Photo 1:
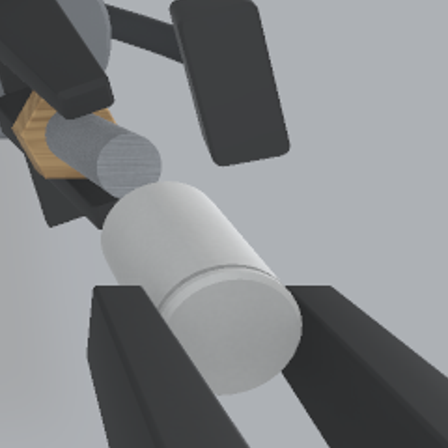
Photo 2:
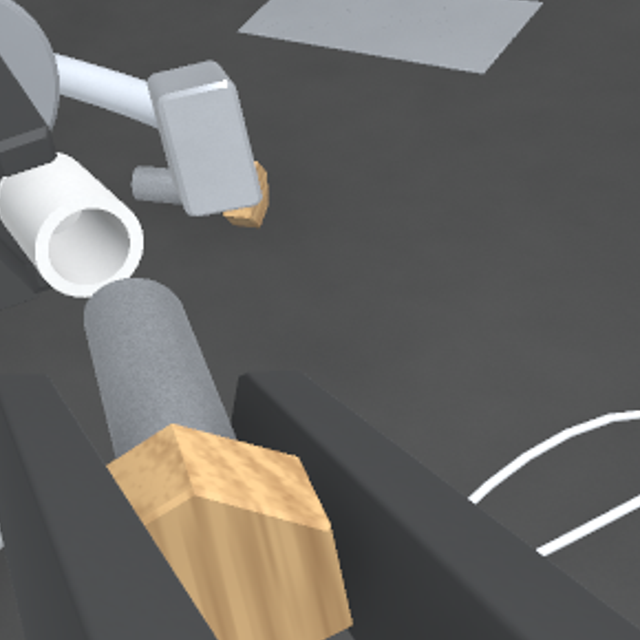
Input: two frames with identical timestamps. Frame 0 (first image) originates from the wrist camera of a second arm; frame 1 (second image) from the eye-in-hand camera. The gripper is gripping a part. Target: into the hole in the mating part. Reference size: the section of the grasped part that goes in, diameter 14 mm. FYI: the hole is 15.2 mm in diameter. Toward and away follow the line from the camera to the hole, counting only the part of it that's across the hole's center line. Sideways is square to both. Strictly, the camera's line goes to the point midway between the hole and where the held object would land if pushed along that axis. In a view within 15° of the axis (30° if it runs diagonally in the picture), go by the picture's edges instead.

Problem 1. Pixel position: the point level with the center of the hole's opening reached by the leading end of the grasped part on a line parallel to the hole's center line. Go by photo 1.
(197, 263)

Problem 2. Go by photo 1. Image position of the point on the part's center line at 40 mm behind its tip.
(66, 131)

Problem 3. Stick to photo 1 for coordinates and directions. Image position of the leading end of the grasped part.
(129, 166)

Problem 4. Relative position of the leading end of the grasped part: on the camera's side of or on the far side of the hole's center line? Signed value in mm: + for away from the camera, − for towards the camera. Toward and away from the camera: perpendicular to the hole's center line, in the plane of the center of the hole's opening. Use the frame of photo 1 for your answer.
8.2

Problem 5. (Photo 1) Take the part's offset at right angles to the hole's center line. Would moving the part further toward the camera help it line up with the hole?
Yes

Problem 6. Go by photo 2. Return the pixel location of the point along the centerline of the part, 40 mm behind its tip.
(205, 543)

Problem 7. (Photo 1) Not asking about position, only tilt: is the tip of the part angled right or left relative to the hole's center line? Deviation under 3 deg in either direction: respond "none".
right

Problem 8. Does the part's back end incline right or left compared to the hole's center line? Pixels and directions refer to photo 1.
left

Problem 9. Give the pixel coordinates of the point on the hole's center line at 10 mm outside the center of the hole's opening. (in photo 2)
(111, 271)

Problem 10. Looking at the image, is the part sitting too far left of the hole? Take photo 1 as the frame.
No

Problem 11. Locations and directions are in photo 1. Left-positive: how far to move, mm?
2.4 mm

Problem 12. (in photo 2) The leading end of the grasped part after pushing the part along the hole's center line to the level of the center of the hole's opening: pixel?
(51, 223)

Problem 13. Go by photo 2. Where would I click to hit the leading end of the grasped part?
(133, 318)

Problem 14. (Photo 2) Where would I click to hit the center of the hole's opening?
(89, 247)

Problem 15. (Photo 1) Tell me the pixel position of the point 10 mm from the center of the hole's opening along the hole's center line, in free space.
(140, 204)

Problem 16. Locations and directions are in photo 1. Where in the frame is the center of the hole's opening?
(161, 235)

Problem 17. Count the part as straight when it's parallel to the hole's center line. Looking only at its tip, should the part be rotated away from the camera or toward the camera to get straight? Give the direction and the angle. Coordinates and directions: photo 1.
Away from the camera, 10°

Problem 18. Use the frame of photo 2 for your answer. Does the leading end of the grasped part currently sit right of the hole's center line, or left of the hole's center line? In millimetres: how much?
left, 2.3 mm
